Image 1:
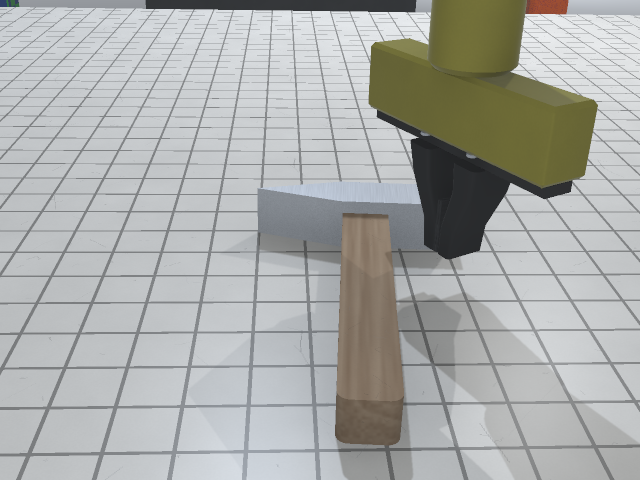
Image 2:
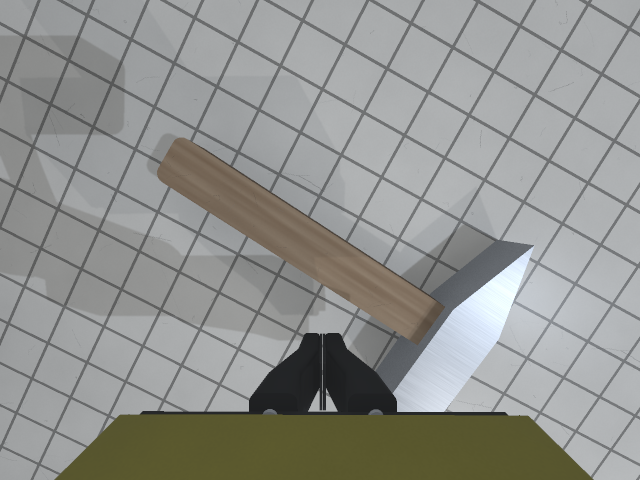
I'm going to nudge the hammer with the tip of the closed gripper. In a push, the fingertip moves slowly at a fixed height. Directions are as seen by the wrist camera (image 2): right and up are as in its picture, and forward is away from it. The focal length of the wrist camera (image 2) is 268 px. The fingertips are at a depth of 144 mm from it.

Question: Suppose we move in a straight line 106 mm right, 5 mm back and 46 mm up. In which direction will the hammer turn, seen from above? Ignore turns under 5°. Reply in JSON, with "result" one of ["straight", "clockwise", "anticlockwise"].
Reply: {"result": "clockwise"}

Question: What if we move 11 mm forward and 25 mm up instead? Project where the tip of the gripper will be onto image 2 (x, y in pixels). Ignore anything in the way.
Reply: (322, 301)

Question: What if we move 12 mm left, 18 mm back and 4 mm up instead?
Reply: (297, 360)

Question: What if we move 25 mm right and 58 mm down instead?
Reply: (368, 461)

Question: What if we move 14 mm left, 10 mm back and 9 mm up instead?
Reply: (293, 342)
